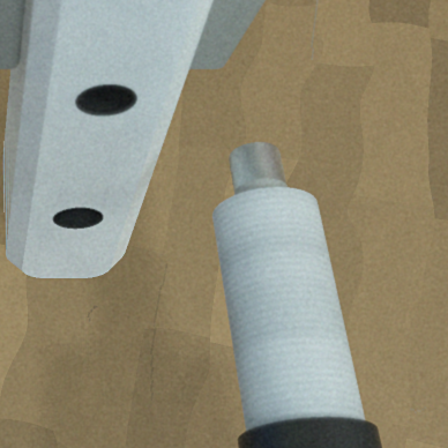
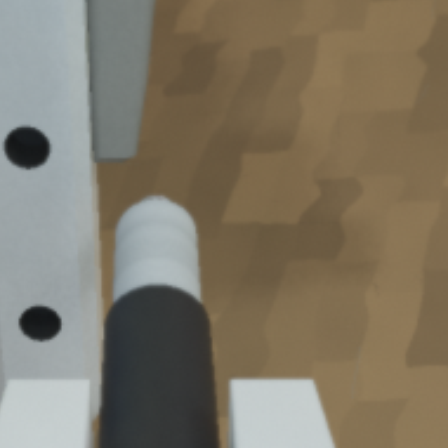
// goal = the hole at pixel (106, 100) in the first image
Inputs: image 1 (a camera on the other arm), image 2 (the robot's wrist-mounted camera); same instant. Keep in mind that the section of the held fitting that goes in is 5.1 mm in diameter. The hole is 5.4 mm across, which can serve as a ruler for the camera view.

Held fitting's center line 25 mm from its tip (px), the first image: (299, 397)
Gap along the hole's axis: 1 mm
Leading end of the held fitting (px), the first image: (253, 153)
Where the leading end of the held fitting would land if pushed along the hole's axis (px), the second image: (155, 208)
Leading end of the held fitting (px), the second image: (155, 212)
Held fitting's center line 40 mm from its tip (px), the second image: (158, 391)
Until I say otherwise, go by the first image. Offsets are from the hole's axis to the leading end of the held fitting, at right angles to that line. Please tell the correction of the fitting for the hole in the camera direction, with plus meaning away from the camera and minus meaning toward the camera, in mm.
-12 mm
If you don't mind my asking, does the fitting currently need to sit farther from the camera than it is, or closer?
closer
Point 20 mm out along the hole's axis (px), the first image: (124, 299)
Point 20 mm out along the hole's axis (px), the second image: (12, 224)
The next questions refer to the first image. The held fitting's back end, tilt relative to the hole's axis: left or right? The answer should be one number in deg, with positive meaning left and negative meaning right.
-1
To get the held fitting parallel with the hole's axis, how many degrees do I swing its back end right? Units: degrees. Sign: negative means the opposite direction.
-1
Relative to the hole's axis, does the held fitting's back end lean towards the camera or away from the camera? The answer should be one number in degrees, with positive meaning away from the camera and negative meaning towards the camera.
-1
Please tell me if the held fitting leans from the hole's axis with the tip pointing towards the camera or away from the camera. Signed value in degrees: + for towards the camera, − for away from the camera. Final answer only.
-1
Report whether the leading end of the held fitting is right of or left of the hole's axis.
Right
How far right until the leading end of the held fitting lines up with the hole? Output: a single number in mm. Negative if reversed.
-13
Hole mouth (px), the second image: (27, 147)
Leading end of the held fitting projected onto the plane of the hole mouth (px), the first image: (252, 144)
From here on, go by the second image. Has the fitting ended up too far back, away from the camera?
Yes
